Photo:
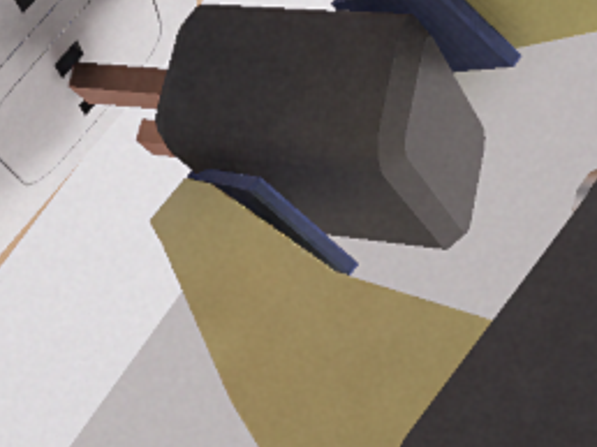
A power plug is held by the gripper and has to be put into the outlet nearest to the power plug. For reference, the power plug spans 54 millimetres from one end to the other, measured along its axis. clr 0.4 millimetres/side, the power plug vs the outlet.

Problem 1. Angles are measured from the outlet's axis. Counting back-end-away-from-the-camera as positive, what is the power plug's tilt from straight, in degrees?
-21 degrees
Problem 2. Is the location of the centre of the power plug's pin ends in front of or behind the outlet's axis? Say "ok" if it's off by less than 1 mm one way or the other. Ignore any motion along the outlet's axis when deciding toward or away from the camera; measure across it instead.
Behind
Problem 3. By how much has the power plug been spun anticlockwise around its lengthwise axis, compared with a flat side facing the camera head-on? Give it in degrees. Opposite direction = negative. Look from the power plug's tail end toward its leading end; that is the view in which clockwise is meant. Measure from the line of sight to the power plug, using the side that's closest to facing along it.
-20
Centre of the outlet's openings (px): [81, 80]
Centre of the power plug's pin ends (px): [113, 110]
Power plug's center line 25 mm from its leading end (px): [260, 124]
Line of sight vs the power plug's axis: 59°
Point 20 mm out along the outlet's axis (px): [182, 161]
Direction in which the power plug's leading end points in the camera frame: [-0.92, -0.08, 0.38]
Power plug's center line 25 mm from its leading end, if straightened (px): [239, 210]
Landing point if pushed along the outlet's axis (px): [85, 88]
